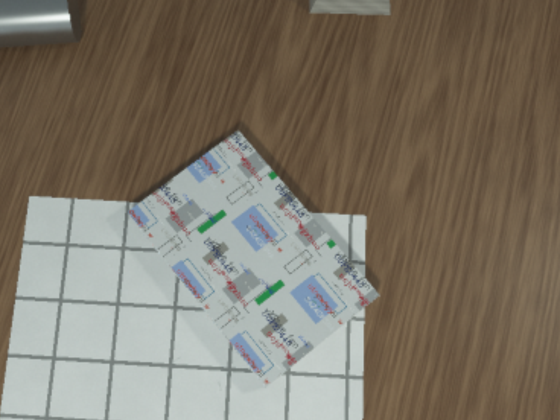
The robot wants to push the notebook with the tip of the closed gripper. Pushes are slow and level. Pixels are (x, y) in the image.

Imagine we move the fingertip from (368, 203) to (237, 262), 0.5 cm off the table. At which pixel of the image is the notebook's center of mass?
(251, 255)

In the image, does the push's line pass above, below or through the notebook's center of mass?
Through it

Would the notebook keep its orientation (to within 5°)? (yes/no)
yes
